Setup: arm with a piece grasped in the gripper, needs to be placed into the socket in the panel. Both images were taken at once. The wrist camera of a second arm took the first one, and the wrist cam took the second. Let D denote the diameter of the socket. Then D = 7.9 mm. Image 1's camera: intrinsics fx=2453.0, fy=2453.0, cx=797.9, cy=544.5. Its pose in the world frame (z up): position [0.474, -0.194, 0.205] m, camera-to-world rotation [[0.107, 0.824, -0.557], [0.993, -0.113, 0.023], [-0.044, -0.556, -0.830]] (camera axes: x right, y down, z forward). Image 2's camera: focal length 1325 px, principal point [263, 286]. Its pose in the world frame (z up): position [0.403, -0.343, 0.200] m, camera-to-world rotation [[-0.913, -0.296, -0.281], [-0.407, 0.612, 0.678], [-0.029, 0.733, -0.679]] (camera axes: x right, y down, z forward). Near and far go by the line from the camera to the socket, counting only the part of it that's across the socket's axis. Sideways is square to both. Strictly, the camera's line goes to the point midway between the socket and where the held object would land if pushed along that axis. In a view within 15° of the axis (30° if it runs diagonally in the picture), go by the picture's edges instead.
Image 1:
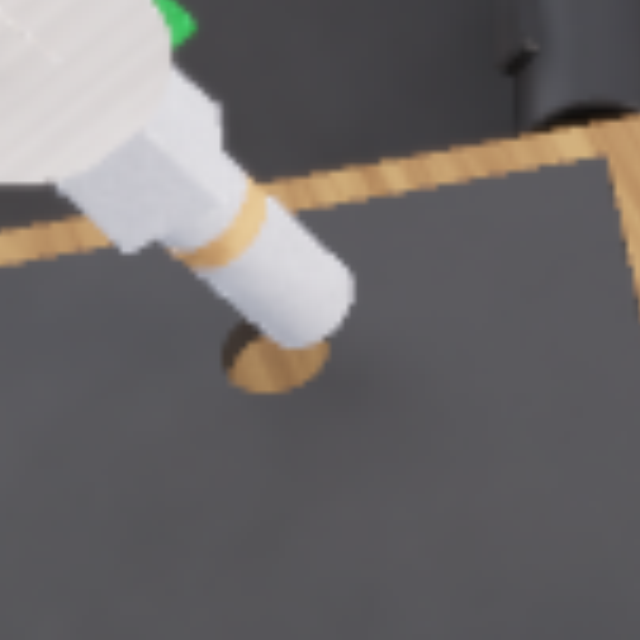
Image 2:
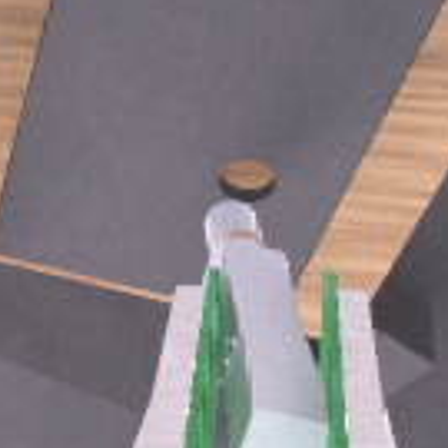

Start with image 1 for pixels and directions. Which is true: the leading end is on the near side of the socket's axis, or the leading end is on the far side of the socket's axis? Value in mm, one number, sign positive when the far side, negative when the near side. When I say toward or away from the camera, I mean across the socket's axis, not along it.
-1.6

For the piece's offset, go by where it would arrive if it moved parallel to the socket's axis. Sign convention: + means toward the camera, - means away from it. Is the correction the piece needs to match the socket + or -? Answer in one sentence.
The correction is -.

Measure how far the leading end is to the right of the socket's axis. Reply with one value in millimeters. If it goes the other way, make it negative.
3.5

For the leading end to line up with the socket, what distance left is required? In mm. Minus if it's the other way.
3.5

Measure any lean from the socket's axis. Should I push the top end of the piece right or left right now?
Right

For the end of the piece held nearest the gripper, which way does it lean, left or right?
left
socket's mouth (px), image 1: [274, 350]
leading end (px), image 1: [311, 306]
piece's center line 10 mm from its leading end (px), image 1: [226, 229]
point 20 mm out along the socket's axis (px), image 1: [208, 163]
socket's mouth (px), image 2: [247, 182]
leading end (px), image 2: [230, 224]
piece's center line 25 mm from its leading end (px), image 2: [250, 304]
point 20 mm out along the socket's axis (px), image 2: [241, 288]
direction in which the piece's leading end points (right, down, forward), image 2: [-0.12, -0.43, 0.89]
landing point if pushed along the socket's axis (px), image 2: [232, 198]
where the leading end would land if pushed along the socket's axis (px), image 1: [326, 351]
